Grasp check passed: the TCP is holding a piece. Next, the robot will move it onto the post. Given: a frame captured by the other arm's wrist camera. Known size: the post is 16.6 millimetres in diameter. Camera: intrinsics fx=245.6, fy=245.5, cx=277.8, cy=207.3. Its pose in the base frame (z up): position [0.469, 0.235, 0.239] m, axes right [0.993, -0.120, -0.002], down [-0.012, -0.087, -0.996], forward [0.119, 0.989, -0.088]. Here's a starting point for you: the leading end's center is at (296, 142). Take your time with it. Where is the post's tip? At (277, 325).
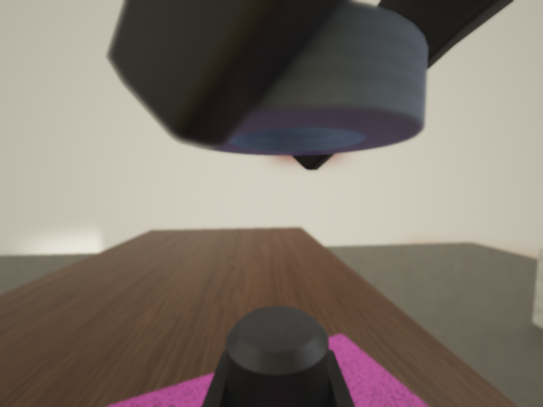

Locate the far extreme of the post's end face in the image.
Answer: (278, 305)
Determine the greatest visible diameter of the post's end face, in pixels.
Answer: 80
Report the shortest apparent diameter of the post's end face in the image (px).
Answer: 46
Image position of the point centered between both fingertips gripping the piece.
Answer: (260, 146)
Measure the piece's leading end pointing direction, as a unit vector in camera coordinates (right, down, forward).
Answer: [0.01, 1.00, 0.09]
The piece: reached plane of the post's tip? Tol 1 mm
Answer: No
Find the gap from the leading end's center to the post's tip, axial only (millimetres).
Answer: 29
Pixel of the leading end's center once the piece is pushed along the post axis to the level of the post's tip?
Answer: (297, 329)
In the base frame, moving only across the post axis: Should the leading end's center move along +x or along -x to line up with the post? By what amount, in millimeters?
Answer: 3 mm -x
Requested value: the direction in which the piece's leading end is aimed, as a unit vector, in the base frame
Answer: [0.01, 0.00, -1.00]
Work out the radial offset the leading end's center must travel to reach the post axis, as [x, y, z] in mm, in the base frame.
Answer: [-3.1, 1.6, 0.0]
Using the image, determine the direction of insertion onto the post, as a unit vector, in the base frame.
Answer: [0.01, 0.00, -1.00]
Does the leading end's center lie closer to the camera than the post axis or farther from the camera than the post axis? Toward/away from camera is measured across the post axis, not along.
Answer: Closer
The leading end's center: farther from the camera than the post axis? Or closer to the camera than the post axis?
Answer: Closer
